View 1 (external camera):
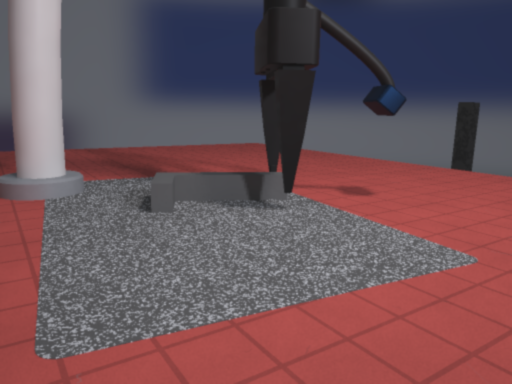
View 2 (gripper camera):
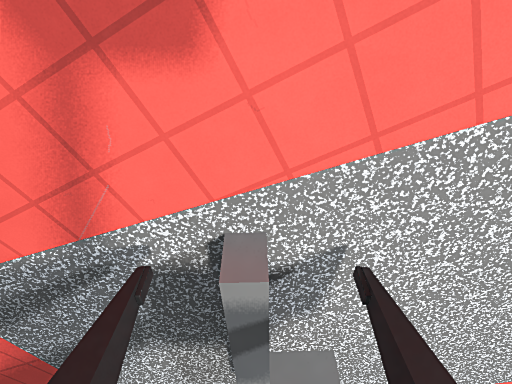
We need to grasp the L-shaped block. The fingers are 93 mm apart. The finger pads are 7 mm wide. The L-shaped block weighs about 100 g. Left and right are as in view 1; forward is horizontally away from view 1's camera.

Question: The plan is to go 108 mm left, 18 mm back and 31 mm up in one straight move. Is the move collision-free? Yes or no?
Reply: Yes
